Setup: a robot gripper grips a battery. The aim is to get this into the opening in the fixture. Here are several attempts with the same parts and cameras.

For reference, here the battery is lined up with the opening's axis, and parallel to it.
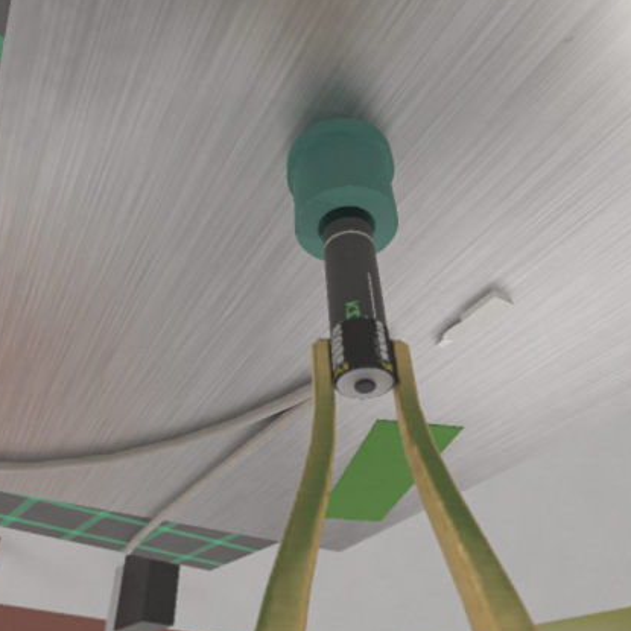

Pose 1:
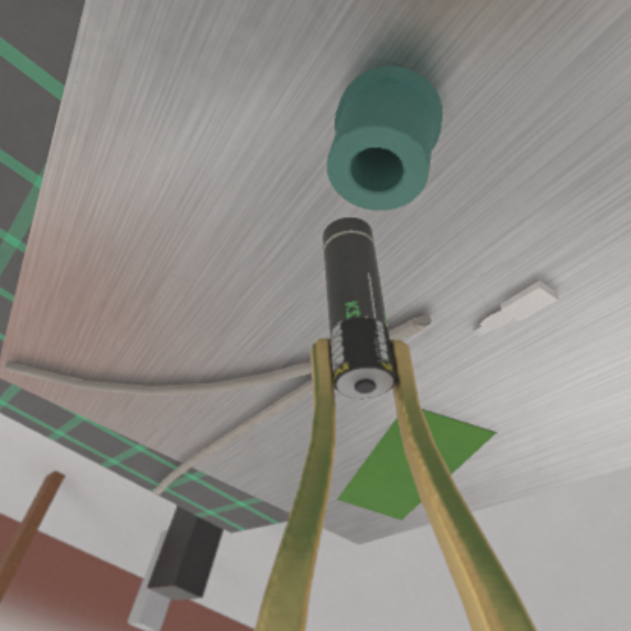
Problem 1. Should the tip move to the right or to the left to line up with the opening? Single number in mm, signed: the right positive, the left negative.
3.9
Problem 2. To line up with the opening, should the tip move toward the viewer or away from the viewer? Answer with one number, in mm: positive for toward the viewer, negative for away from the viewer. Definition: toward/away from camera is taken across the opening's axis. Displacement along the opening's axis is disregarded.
9.3

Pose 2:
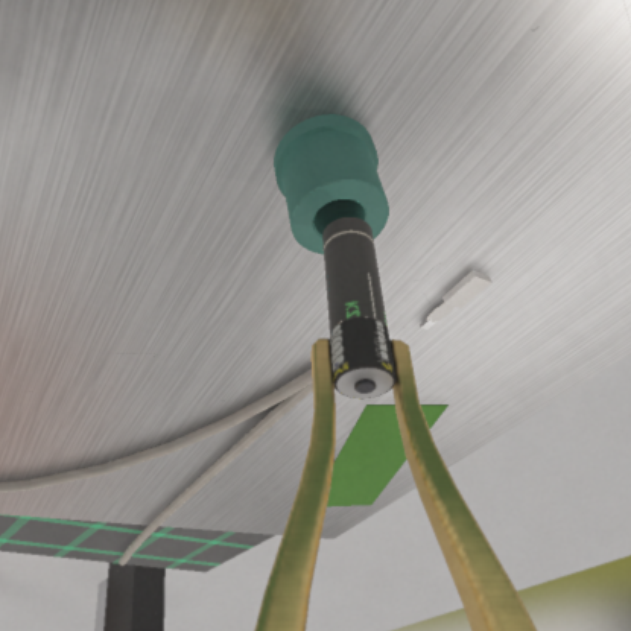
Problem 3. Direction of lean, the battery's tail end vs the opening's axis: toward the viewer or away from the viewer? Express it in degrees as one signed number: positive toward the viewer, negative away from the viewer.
2
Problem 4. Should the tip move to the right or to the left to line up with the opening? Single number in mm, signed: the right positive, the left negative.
-0.9
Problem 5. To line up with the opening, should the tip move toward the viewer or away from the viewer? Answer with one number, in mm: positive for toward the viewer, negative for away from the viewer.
-2.7

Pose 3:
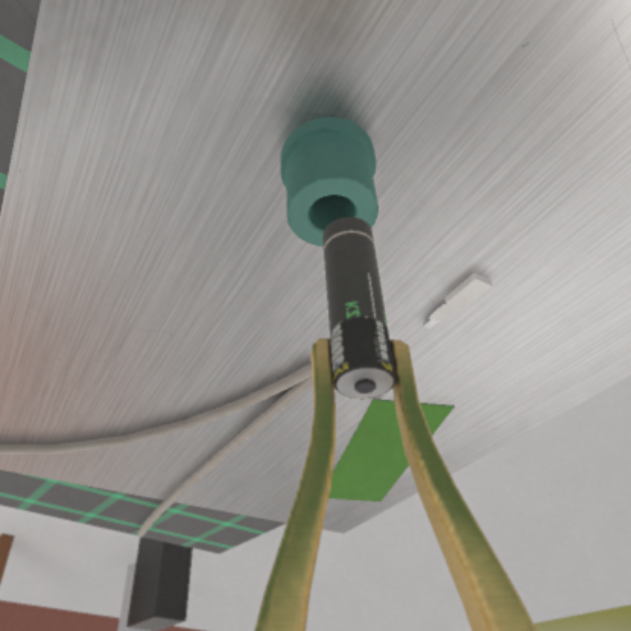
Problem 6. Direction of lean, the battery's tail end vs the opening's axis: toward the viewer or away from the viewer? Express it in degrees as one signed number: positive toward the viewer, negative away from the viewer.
0
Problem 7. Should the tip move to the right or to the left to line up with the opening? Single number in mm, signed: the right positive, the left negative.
-3.8
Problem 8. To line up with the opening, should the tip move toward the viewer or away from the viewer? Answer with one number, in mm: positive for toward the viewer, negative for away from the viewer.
-11.2

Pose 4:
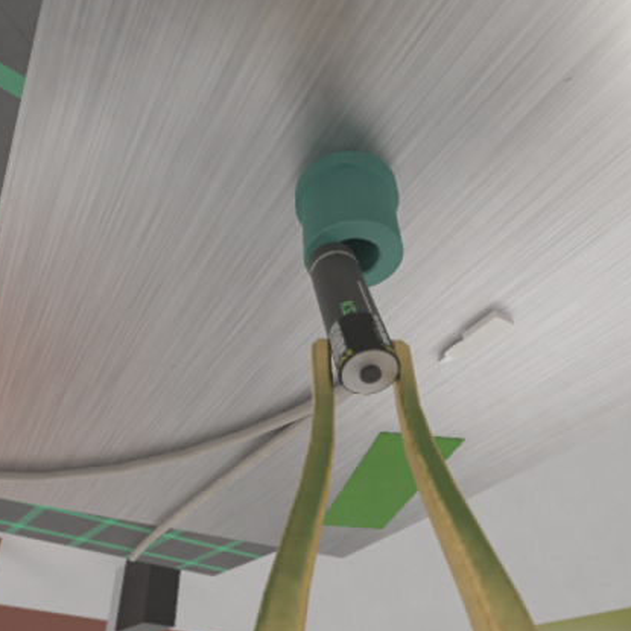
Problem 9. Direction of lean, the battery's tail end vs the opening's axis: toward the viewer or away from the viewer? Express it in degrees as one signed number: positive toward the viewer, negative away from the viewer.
15
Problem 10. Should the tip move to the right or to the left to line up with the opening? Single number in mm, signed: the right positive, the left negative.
6.7
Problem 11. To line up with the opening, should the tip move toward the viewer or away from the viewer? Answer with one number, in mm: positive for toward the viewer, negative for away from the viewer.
-1.3

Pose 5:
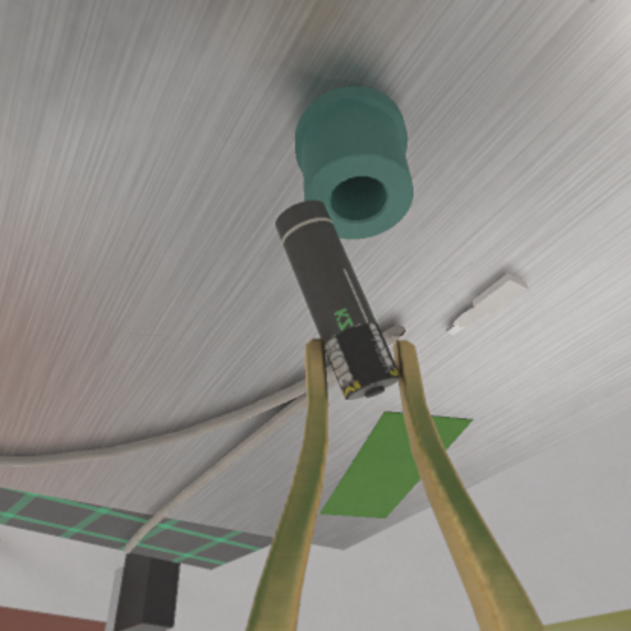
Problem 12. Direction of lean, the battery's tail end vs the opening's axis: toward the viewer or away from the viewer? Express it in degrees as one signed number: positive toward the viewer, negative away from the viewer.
-22
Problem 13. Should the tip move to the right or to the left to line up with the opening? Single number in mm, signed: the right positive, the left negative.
16.2
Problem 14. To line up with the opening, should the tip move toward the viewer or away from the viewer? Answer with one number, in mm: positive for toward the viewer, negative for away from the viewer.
-3.4

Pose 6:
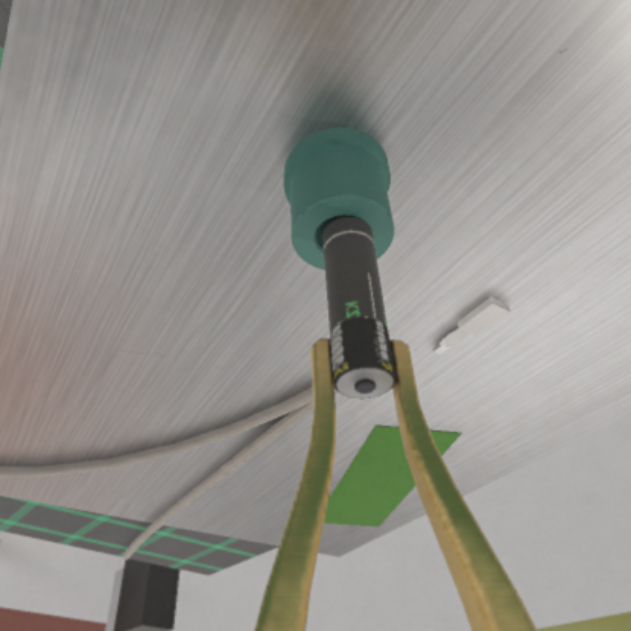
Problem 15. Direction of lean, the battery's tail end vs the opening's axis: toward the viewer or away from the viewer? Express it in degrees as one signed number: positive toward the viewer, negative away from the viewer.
0
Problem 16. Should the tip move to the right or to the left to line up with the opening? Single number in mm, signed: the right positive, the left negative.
-1.4
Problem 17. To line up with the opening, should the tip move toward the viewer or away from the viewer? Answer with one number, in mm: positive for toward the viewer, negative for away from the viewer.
-2.2
